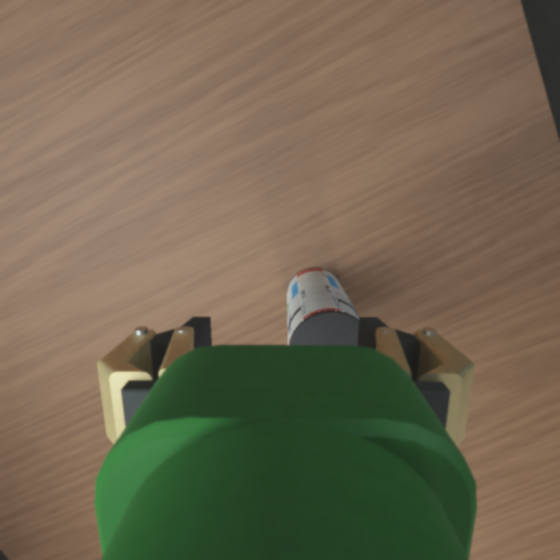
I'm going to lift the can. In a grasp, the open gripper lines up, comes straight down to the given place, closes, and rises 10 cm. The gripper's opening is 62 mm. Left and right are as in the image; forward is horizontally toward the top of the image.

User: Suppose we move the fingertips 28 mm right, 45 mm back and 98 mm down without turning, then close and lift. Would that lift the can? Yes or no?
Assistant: Yes
